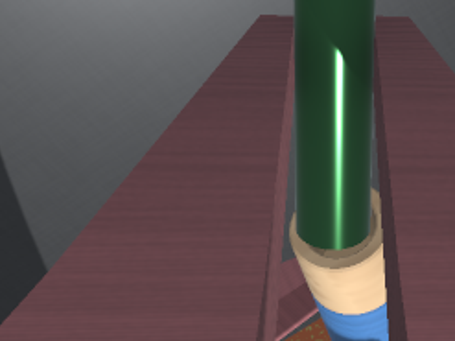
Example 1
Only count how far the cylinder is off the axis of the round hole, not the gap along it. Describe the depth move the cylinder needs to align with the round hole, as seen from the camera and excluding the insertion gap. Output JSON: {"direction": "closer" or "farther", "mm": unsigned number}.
{"direction": "farther", "mm": 4.3}
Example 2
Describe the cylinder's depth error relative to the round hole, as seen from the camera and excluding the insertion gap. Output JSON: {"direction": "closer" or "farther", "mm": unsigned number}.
{"direction": "closer", "mm": 4.3}
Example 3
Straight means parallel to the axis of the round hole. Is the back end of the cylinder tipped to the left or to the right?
right
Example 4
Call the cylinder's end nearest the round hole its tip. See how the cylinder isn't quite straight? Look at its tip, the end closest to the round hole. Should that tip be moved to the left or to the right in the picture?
Right
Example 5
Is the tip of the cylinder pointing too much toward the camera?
Yes
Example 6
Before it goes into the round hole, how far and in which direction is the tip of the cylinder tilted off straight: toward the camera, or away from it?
17.7° toward the camera
